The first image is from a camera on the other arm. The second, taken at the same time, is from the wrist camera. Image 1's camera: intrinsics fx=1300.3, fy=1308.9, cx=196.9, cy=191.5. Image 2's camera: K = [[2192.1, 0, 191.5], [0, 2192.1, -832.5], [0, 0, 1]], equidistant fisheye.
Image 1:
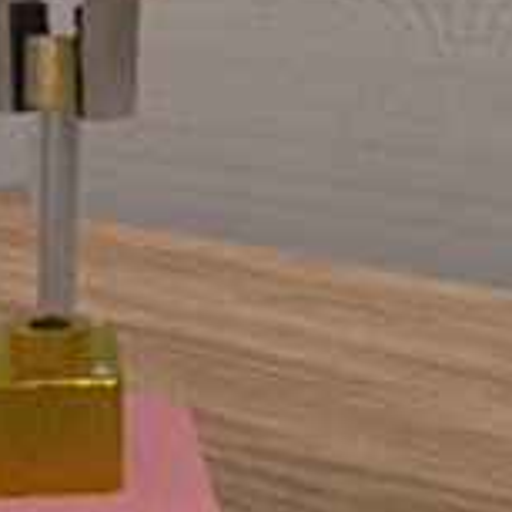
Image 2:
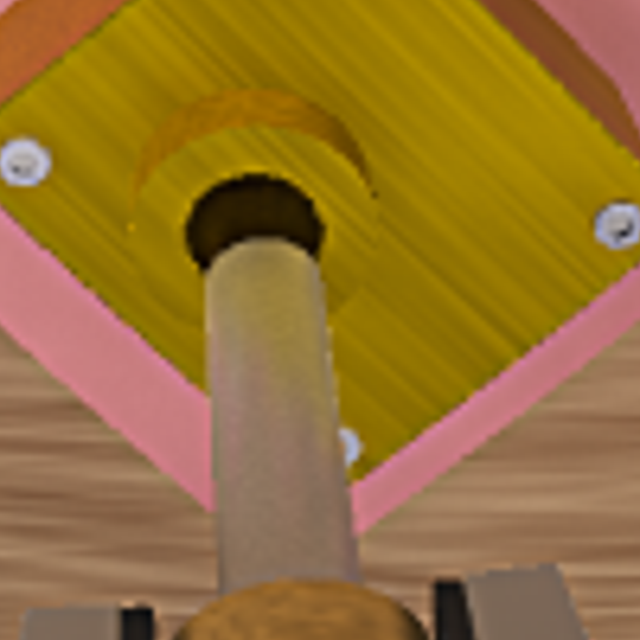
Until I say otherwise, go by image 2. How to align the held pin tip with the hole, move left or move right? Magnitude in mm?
0.4 mm left
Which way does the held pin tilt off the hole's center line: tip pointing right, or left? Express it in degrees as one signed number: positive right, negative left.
0
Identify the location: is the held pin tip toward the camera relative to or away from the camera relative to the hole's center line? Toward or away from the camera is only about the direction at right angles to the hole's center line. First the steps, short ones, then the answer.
Image 2: tip at (263, 287), hole at (254, 235)
Image 1: tip at (56, 307), hole at (49, 323)
Let g be the gap along the axis, d the offset away from image 2's camera, and s the offset to the right in image 2
s ≈ 0.4 mm
In image 2 it looks 4.9 mm out along the axis: 0.45 g + 0.89 d = 4.9
In image 1 it looks 4.2 mm out along the axis: 0.96 g + 0.22 d + 0.17 s = 4.2
Solving: g = 3.4 mm, d = 3.8 mm
Answer: away
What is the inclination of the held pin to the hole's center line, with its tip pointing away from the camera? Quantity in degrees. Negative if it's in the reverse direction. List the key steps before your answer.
If it were straight, the held pin would be seen about 28° from end-on
It's seen about 32° from end-on
Its tail end leans 32 - 28 = 4° away from the camera, so its tip points toward the camera
Answer: -4
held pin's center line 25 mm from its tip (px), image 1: (58, 213)
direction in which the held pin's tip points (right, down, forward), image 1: [-0.03, 0.99, 0.12]
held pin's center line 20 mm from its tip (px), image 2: (274, 412)
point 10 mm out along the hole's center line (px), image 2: (258, 286)
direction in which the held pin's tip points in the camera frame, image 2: [-0.02, -0.05, 1.00]
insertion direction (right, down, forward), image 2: [-0.01, 0.02, 1.00]
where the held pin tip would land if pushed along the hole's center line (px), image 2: (261, 270)
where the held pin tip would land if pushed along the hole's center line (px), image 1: (57, 320)
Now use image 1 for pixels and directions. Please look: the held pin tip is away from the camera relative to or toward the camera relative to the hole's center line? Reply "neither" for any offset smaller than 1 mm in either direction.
away
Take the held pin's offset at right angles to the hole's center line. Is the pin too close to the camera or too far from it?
Too far
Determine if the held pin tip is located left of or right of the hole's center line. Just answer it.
right
